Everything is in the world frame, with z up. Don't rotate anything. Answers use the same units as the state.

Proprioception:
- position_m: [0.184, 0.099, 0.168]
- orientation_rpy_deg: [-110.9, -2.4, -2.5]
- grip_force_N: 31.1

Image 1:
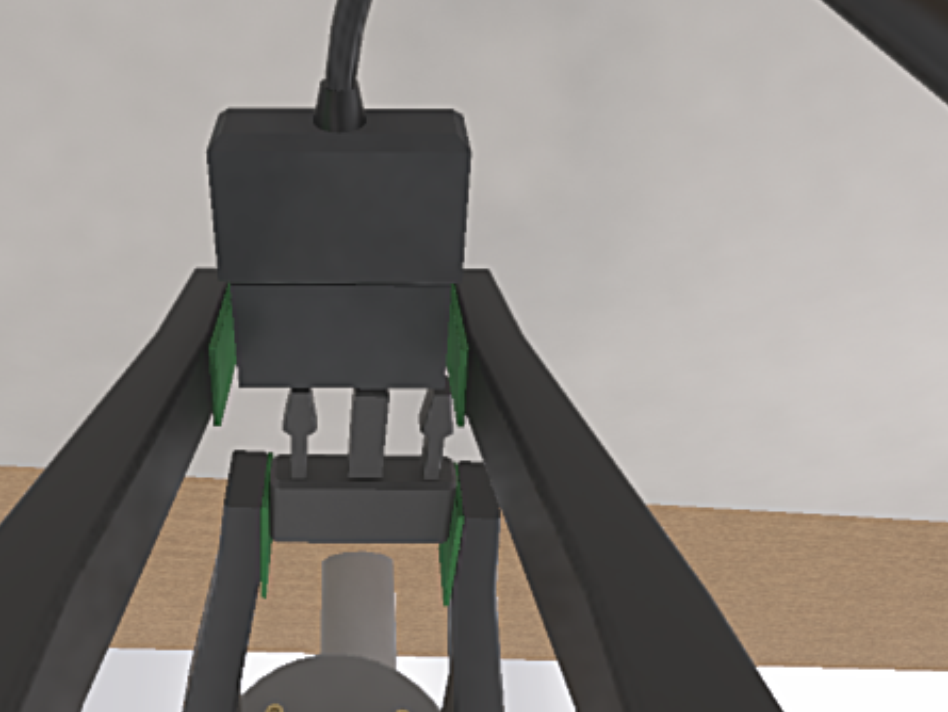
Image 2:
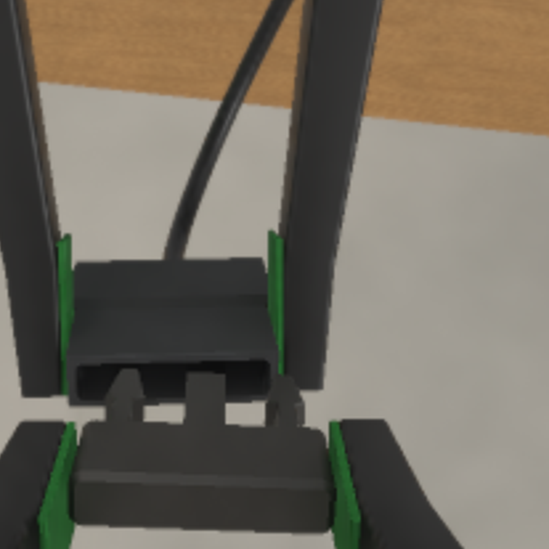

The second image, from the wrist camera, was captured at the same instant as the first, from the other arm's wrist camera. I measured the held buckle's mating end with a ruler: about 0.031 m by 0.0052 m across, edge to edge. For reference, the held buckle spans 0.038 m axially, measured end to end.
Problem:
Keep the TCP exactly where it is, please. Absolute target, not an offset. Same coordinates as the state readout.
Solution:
[0.184, 0.099, 0.168]
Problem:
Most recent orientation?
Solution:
[-110.9, -2.4, -2.5]
